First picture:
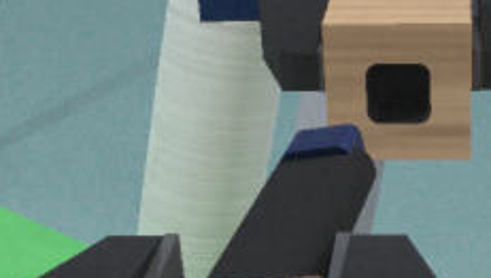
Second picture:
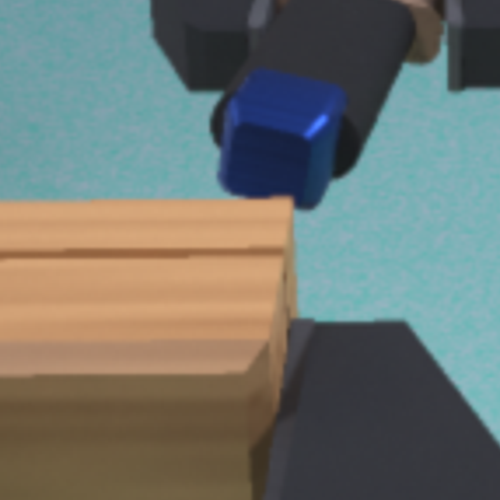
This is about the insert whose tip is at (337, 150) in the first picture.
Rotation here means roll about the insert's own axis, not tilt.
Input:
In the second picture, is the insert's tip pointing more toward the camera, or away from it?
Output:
toward
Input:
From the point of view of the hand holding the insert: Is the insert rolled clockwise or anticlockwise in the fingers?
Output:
anticlockwise
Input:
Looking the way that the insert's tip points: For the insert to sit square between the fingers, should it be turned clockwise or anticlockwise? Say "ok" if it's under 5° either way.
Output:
clockwise
